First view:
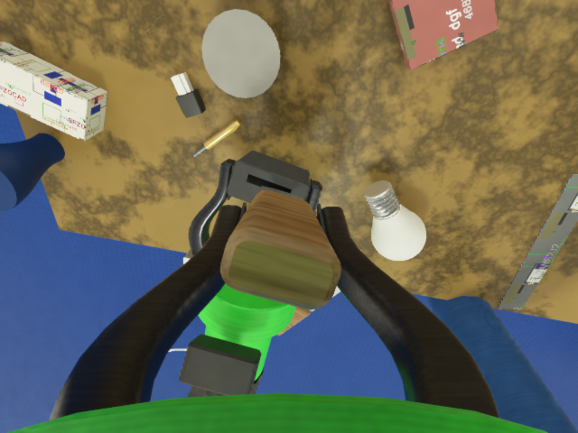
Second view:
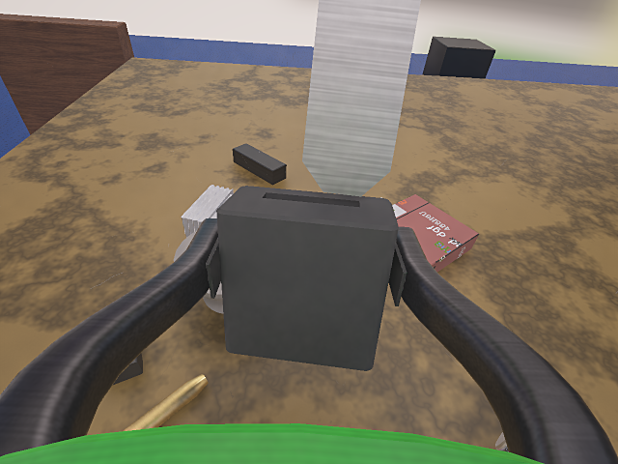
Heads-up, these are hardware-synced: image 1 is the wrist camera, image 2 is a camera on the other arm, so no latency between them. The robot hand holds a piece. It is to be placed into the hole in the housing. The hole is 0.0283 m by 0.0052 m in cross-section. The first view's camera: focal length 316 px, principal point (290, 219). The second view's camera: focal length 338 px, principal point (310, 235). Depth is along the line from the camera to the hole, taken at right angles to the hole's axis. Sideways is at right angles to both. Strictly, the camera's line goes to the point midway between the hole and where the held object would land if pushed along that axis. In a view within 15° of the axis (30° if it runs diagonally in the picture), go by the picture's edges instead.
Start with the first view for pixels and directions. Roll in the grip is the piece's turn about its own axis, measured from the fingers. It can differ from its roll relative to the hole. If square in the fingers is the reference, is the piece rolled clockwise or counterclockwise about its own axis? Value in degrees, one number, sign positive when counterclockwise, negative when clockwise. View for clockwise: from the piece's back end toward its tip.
-16
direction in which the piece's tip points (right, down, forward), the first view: [-0.02, -0.21, 0.98]
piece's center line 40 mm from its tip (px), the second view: (363, 39)
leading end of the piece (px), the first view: (282, 191)
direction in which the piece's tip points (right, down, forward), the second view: [-0.11, 0.95, 0.29]
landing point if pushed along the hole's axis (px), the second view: (341, 202)
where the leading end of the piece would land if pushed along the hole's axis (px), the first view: (282, 190)
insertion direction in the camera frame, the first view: [0.06, -0.33, 0.94]
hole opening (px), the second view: (311, 199)
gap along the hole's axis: 2.5 mm
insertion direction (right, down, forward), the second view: [-0.06, 0.90, 0.43]
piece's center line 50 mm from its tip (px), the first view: (281, 204)
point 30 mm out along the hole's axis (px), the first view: (261, 198)
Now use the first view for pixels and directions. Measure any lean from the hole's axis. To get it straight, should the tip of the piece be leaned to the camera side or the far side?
Lean it 9° to the camera side.
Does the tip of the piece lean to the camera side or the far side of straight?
It leans to the far side, by 9°.
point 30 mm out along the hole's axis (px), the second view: (318, 88)
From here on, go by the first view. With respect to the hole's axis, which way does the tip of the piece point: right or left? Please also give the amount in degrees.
left, 1°
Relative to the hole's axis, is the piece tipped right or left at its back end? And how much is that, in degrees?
right, 1°
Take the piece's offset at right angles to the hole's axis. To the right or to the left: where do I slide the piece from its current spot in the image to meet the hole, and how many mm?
To the left, 8.8 mm
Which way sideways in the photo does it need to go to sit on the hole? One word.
left
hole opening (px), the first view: (268, 185)
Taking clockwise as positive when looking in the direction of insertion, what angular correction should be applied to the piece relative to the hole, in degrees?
3°
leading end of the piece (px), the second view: (342, 194)
